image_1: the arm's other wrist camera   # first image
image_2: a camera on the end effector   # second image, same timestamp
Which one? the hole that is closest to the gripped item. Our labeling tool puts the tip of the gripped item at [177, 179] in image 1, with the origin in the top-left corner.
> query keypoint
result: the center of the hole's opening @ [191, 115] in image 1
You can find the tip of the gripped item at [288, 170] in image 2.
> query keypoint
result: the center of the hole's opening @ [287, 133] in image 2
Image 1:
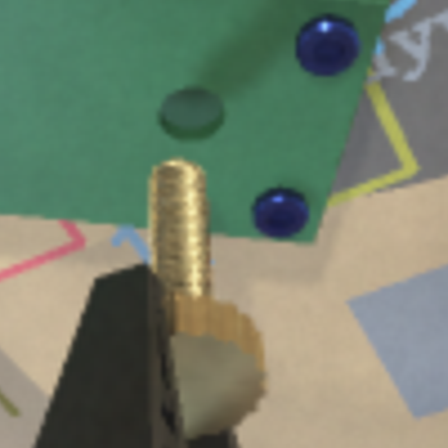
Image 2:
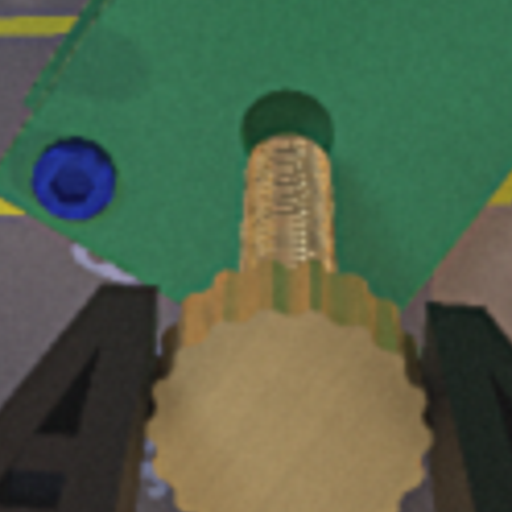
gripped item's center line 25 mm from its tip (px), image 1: [184, 356]
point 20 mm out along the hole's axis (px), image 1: [198, 237]
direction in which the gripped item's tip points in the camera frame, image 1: [0.00, -0.71, 0.70]
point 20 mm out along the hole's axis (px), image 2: [286, 268]
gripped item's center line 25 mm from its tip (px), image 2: [288, 387]
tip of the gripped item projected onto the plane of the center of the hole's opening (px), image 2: [288, 110]
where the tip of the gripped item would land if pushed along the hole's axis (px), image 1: [175, 120]
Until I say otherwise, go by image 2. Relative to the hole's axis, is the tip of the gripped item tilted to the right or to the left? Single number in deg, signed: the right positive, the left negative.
0
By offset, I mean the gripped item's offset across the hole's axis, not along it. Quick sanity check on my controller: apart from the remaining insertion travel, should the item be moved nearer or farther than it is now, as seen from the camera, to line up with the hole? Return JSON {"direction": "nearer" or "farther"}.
{"direction": "farther"}
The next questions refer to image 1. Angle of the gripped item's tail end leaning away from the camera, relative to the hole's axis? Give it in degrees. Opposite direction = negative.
0
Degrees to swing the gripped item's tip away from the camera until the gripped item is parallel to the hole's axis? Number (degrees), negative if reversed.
0
